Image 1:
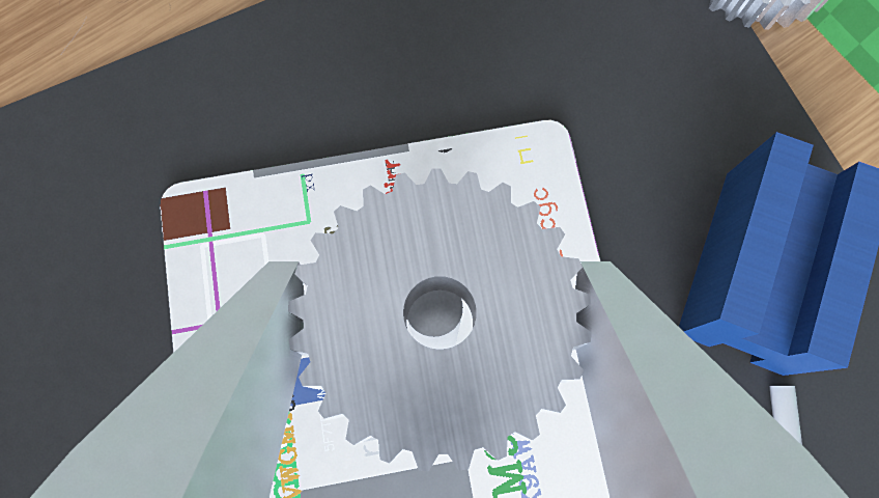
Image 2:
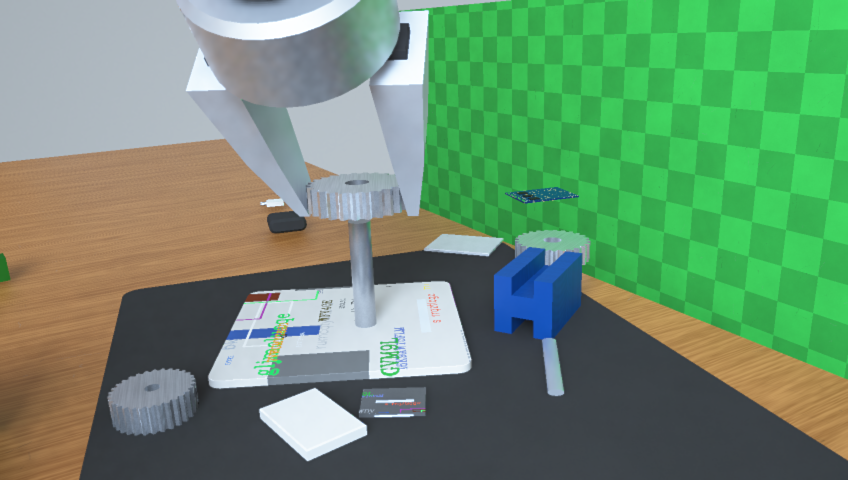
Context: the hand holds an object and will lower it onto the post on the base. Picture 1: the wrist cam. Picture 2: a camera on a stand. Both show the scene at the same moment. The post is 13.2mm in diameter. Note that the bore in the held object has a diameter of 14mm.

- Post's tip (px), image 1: (433, 307)
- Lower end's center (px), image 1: (439, 322)
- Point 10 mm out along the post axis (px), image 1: (433, 300)
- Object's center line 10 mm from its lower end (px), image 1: (439, 315)
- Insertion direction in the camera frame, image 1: [0.00, 0.24, 0.97]
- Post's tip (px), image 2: (359, 220)
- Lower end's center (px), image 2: (358, 207)
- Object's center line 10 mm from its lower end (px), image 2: (357, 190)
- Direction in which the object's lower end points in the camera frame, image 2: [0.04, 0.96, 0.29]
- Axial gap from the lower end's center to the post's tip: 9.2 mm
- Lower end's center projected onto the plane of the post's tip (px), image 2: (359, 222)
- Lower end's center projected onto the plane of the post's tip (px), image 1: (439, 328)
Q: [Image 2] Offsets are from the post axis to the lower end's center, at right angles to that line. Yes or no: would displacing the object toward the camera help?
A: No
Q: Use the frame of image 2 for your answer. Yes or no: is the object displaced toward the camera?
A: Yes
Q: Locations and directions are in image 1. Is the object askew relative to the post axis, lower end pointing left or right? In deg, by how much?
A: 0.0°
